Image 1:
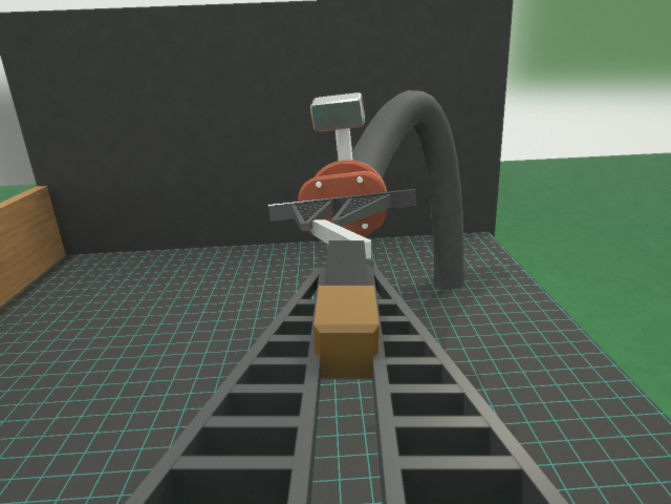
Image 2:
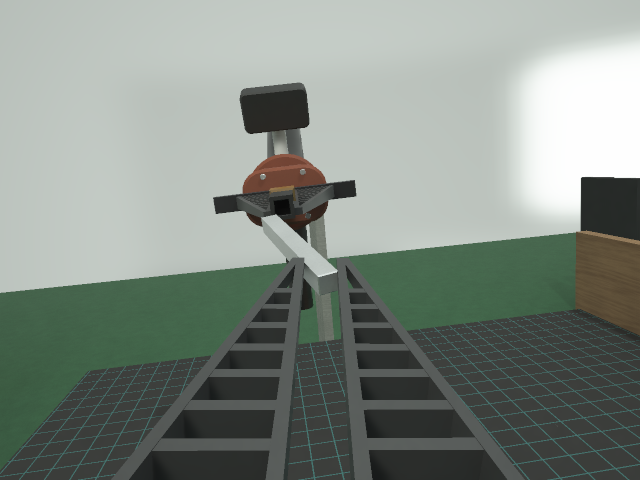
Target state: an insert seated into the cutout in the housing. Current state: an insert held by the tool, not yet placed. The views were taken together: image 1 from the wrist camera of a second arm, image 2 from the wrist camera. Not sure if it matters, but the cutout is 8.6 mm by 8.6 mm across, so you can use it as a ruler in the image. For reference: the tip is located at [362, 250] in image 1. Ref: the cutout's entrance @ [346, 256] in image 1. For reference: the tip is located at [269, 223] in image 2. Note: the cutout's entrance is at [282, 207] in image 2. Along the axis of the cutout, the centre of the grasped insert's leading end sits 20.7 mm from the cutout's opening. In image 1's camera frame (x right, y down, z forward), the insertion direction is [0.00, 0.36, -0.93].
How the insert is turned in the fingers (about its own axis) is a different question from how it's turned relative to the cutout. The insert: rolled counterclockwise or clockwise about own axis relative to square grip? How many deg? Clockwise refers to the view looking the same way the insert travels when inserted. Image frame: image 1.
7° counterclockwise
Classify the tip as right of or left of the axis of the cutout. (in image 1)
right
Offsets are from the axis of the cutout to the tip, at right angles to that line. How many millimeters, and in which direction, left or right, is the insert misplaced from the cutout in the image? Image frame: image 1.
6.7 mm, right
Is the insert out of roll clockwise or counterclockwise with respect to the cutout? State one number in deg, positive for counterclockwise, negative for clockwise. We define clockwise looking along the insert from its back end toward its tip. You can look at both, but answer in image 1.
2
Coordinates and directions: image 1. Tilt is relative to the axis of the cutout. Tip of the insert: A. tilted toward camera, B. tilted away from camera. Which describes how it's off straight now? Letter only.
A
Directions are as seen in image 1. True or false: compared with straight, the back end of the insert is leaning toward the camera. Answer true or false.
false
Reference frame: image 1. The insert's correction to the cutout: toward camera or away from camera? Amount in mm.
Toward camera, 5.6 mm.
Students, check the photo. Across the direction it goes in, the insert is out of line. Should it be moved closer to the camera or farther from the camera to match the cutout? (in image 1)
Closer
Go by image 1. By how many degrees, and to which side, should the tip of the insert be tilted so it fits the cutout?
17° to the left
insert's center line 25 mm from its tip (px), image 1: [346, 241]
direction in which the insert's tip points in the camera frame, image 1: [0.28, 0.17, -0.94]
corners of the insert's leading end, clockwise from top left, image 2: [261, 218], [275, 215], [277, 228], [263, 231]
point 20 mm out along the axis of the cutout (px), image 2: [281, 211]
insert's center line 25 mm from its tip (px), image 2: [283, 237]
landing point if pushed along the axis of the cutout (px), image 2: [271, 218]
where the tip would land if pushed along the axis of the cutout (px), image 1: [364, 269]
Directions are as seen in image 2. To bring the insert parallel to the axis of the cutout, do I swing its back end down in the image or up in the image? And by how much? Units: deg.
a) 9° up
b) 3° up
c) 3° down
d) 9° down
a
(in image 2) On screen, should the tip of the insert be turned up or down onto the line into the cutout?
down
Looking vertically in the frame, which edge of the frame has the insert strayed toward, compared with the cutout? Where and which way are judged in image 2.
The bottom edge
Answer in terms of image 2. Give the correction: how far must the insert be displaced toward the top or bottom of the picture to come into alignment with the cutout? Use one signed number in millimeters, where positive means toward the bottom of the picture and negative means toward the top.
-6.1 mm
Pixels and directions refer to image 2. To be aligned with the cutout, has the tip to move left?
no
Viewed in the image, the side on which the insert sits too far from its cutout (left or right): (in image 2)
Left
